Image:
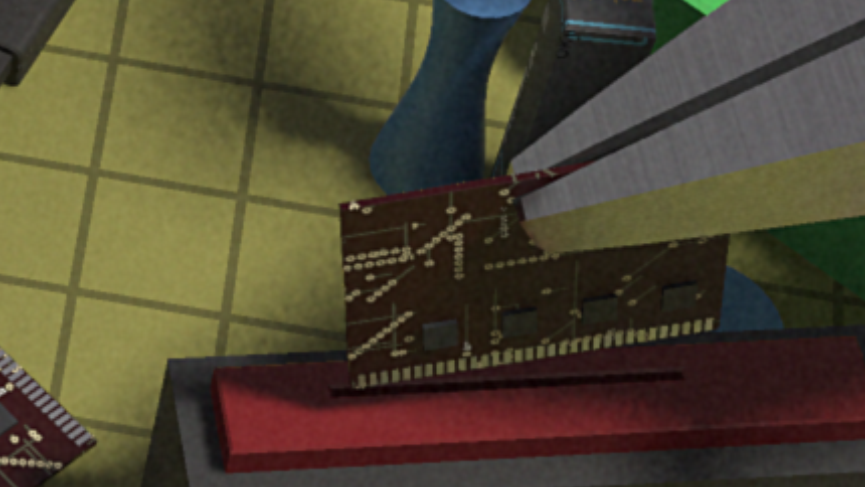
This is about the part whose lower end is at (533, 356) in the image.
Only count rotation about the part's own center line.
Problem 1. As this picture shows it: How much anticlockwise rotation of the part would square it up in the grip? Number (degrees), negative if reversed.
0.0
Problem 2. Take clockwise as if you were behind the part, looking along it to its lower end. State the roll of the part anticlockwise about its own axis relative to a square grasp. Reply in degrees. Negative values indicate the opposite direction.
0.0
